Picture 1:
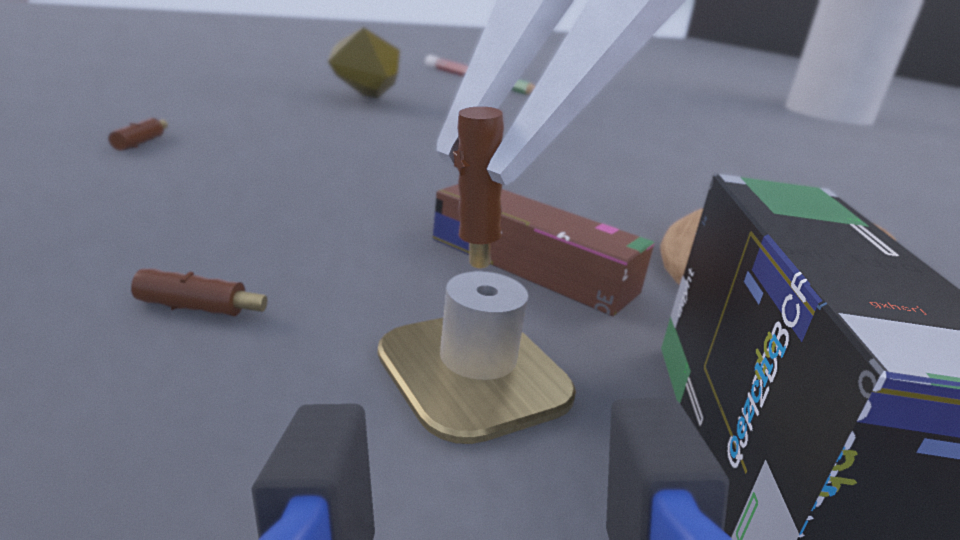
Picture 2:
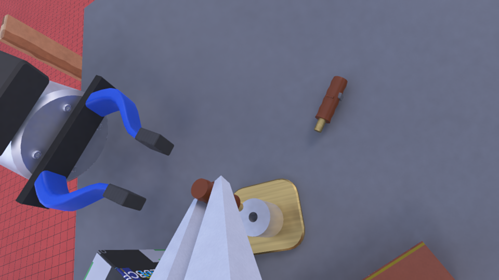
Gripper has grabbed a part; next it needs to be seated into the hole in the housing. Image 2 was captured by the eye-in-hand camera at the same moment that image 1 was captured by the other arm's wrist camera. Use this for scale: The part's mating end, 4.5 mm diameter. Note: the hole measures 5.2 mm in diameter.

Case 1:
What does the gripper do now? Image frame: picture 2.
Tilt the part's tail end 7 degrees down in the image and 3 degrees towards the camera, pivoting on its tip. Move the part 3.4 mm down in the image and 3.8 mm towards the camera. Then push it straight in.
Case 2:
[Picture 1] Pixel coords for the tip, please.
(479, 263)
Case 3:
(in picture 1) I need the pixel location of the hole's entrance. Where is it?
(487, 290)
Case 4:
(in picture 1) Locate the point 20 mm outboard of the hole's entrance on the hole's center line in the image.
(497, 210)
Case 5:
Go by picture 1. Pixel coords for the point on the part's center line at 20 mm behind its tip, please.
(480, 178)
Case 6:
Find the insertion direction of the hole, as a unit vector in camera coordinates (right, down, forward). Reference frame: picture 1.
[-0.11, 0.89, 0.45]
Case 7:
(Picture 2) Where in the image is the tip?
(239, 207)
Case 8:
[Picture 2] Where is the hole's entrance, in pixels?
(253, 217)
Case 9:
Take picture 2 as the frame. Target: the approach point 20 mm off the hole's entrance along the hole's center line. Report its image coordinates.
(233, 213)
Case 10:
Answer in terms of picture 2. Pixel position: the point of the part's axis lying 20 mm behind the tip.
(217, 196)
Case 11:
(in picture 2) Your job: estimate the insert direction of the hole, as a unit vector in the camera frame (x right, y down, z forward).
[0.45, 0.31, 0.84]
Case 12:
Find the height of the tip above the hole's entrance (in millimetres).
9.0
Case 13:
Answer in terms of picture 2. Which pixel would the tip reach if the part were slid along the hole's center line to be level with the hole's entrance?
(247, 209)
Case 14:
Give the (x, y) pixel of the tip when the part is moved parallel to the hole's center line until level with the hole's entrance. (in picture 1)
(475, 298)
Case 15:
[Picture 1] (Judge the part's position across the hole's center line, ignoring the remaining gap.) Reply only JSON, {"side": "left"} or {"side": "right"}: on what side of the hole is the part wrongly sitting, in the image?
{"side": "left"}
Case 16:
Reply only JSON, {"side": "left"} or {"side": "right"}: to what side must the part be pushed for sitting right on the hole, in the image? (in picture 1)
{"side": "right"}
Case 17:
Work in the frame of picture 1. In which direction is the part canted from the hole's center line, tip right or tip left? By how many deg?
6 degrees right
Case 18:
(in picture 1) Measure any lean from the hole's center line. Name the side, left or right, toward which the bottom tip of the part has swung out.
right
